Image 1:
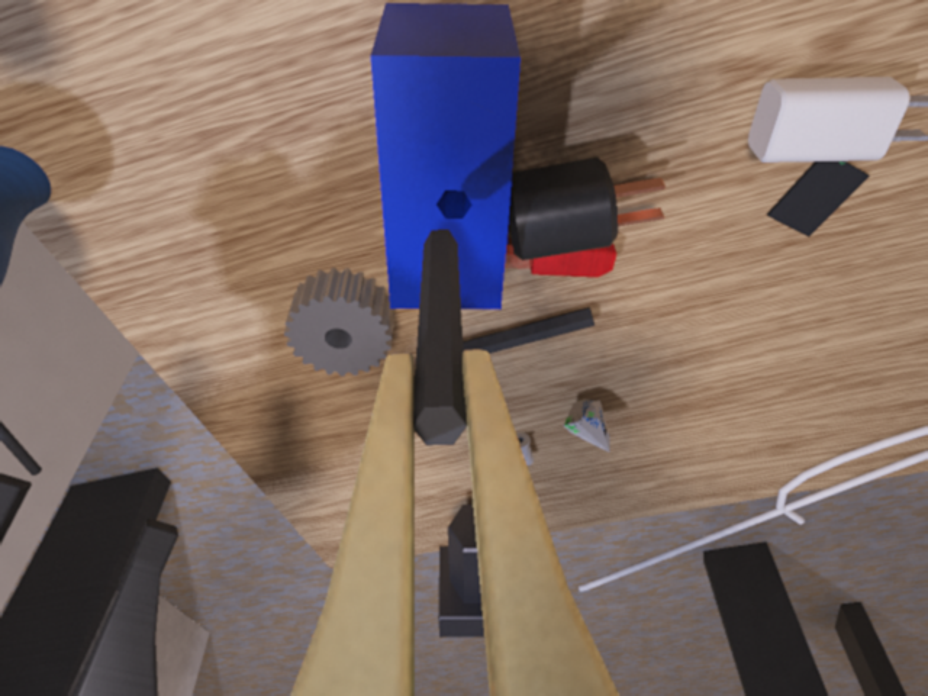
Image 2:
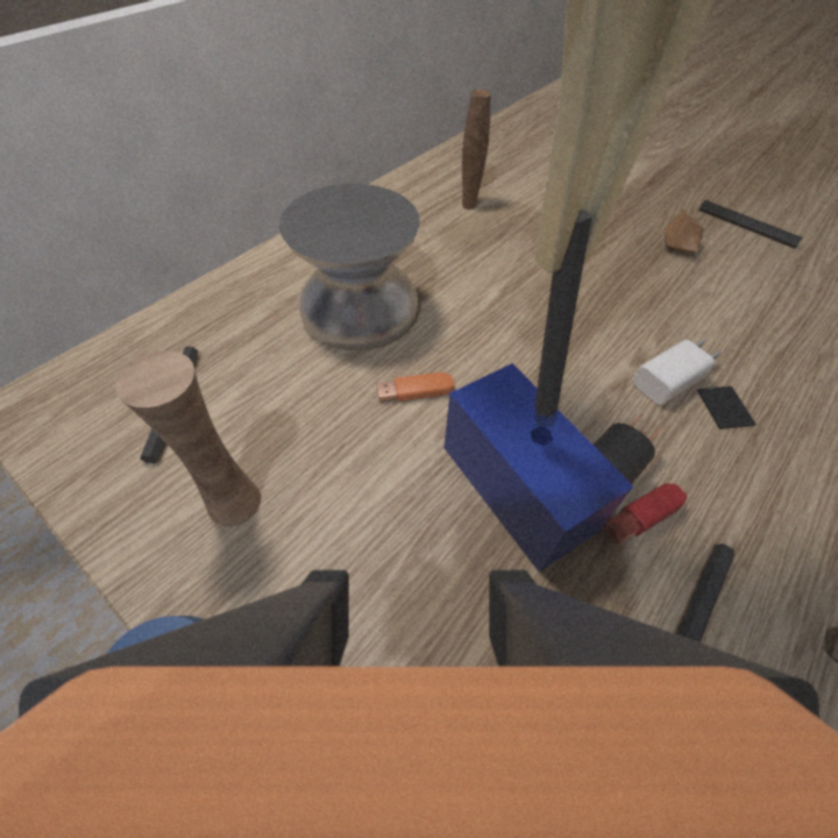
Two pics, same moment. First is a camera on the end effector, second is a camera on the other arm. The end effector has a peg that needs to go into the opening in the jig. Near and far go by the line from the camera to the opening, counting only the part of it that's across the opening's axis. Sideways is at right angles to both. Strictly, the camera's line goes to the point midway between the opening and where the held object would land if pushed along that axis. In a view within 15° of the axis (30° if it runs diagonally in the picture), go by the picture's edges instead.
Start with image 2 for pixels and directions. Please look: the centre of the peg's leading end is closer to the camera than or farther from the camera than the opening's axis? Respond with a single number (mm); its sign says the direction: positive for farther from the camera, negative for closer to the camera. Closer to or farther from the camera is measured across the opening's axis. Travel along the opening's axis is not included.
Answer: -3.1
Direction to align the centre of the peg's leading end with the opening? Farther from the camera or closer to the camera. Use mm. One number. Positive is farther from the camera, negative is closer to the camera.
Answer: 3.1
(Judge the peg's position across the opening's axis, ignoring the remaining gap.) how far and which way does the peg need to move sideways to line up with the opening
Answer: 2.6 mm right
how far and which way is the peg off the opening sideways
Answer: 2.6 mm left
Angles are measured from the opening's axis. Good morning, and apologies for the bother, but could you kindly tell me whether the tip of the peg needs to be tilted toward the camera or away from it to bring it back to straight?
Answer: Away
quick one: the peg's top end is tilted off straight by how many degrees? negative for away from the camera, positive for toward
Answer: -7°
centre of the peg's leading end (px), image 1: (440, 243)
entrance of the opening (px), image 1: (454, 204)
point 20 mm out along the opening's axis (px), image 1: (454, 238)
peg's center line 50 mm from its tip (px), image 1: (440, 326)
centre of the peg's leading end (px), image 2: (545, 409)
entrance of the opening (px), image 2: (541, 436)
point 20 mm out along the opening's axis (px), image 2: (551, 411)
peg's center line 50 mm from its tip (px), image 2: (560, 313)
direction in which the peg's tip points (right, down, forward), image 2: [0.07, 0.71, 0.70]
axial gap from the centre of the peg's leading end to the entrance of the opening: 23.5 mm
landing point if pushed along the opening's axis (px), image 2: (534, 438)
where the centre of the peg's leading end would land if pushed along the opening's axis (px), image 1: (441, 203)
